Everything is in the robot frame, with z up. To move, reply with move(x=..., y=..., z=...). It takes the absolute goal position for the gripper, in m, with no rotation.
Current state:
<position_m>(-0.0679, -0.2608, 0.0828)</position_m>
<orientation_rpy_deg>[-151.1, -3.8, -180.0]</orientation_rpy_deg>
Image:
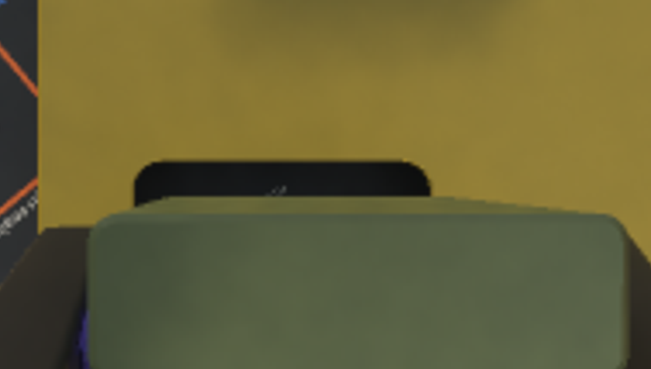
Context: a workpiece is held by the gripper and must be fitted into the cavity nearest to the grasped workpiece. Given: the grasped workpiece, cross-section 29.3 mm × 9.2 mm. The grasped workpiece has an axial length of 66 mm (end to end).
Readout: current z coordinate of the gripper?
0.0828
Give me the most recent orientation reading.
[-151.1, -3.8, -180.0]
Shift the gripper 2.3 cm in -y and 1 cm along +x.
move(x=-0.0579, y=-0.2838, z=0.0828)
